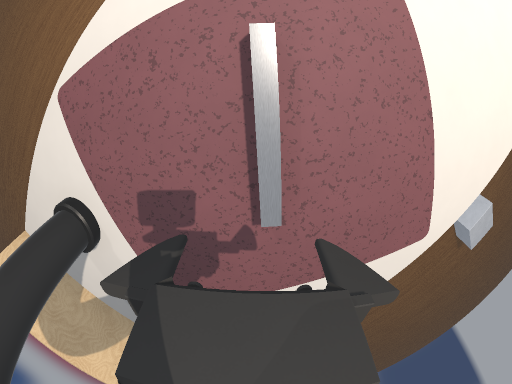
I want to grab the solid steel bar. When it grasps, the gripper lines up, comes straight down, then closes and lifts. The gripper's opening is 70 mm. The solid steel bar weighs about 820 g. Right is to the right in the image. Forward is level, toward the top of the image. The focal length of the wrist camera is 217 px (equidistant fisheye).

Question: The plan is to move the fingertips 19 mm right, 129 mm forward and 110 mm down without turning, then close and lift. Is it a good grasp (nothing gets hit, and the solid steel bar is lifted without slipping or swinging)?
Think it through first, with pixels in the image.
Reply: Open fingertips: (234, 36) and (312, 41)
Their height above the table: 11 mm
Way in: clear.
The fingers overlap it by 15 mm from their tips.
Width at the pads: 20 mm
Once gripped, the pads press on it head-on.
Weight: about 820 g
Center of mass: (267, 129), 88 mm horizontally from the middle of where it's gripped
That's more twist than the pads can resist.
Answer: No
